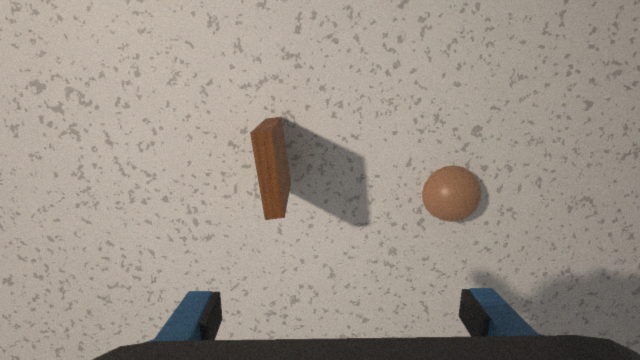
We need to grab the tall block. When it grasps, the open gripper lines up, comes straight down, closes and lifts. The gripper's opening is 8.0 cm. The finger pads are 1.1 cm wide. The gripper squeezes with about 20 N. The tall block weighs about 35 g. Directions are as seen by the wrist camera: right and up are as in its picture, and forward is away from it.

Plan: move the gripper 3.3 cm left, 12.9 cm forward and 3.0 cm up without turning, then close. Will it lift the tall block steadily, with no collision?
Yes

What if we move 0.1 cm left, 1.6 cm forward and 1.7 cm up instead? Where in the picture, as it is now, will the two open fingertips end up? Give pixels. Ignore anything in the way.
(229, 244) and (439, 242)

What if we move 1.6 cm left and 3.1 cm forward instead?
(204, 279) and (394, 277)
